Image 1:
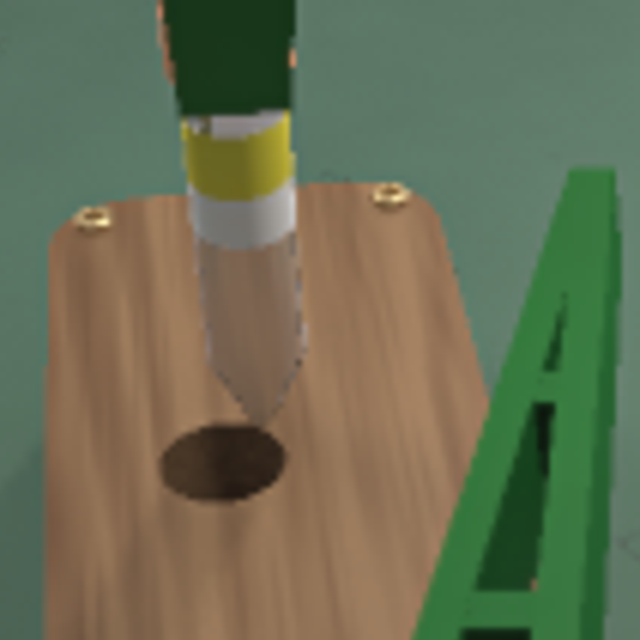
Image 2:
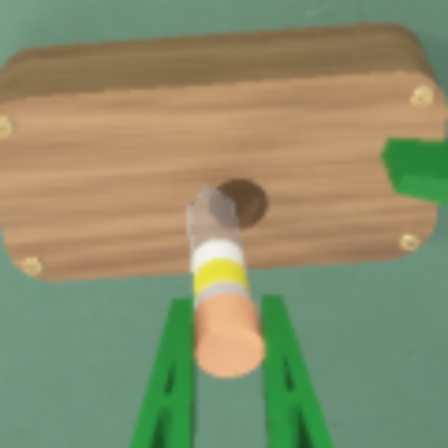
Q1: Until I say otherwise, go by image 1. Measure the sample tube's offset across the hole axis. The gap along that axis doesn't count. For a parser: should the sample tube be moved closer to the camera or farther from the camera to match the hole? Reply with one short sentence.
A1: It should be moved closer to the camera.
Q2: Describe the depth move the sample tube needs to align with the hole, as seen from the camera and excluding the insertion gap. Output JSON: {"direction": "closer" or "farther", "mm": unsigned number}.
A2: {"direction": "closer", "mm": 6.5}
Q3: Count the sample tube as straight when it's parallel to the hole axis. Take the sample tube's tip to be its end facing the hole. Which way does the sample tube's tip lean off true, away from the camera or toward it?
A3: Away
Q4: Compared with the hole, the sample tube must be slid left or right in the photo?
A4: Left
